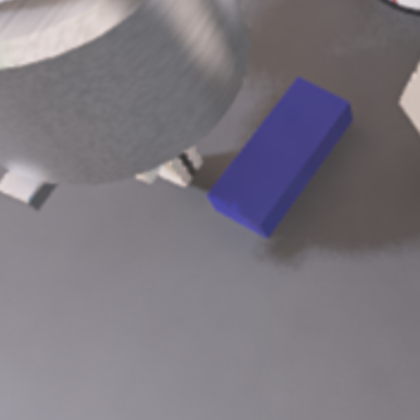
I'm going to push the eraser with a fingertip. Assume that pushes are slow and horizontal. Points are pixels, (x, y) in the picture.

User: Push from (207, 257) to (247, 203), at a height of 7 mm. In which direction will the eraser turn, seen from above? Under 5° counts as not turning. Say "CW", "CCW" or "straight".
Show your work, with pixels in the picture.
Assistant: In the picture, it goes mostly up.
The center of mass is at (283, 155).
The push's line passes through the center of mass.
Pushing up, through the center of mass, slides it with almost no turn.
Answer: straight
